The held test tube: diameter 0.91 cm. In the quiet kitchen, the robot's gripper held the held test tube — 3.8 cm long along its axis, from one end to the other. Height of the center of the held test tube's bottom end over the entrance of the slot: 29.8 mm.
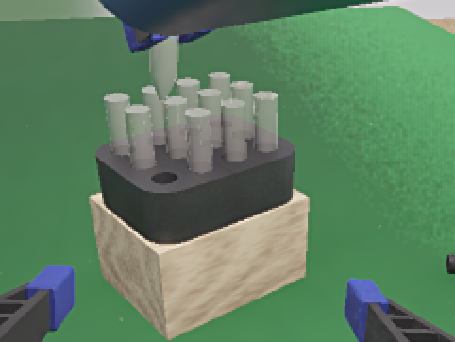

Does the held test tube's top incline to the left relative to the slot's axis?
no
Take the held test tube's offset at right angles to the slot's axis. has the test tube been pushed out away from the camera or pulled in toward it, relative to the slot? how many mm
pulled in toward the camera, 3.3 mm
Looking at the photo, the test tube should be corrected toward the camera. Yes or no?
No
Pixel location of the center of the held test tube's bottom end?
[162, 99]
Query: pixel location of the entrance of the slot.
[164, 178]
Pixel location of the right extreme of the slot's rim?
[178, 177]
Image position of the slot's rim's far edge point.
[164, 172]
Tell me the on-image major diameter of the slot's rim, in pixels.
27
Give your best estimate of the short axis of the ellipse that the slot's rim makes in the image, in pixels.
12
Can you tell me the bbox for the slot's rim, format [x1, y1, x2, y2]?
[151, 172, 178, 184]
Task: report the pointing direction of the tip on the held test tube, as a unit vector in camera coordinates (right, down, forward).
[-0.12, 0.87, 0.48]
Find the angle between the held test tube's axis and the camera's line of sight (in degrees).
75
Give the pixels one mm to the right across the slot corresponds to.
2.8
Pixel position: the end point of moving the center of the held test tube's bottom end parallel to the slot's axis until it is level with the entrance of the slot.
[169, 181]
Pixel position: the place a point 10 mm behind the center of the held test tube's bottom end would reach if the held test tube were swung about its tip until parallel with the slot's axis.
[159, 69]
